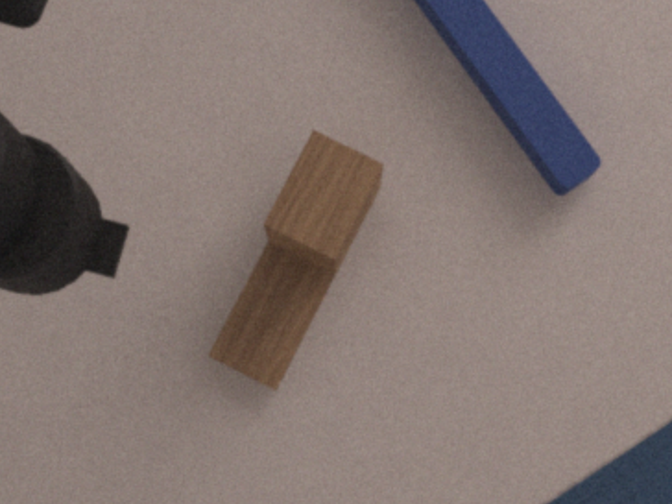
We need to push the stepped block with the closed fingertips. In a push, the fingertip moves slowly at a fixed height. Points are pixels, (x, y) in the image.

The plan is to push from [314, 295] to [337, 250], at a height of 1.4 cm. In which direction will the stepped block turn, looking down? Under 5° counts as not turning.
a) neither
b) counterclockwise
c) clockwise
b
